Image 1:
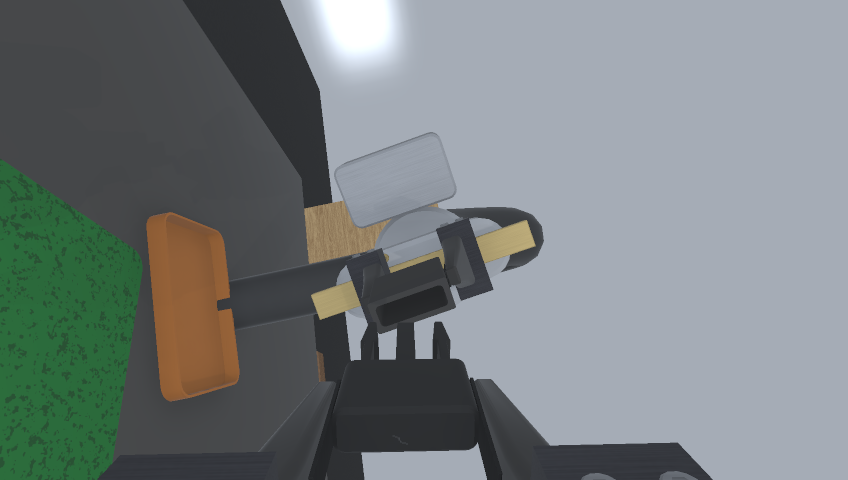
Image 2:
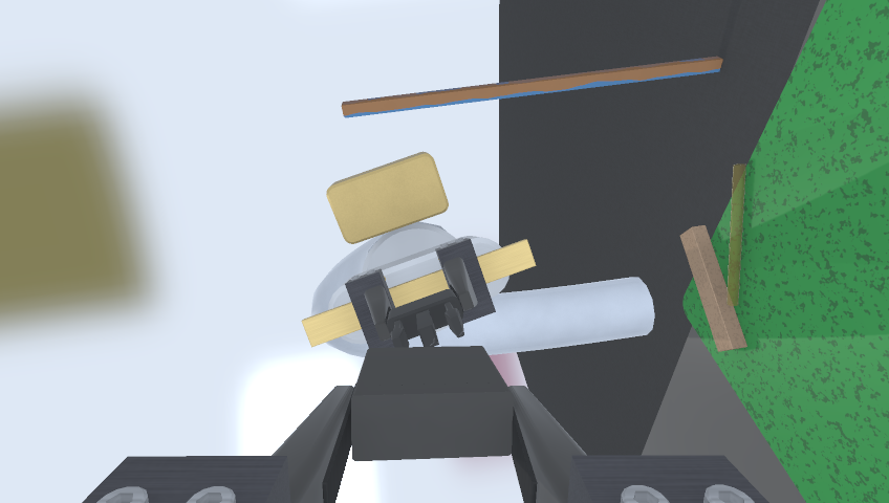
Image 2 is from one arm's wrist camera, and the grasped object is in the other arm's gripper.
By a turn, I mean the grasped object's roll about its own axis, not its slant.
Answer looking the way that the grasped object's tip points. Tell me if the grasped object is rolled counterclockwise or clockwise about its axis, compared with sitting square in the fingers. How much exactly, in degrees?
0 degrees
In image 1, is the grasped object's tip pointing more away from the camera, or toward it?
Away
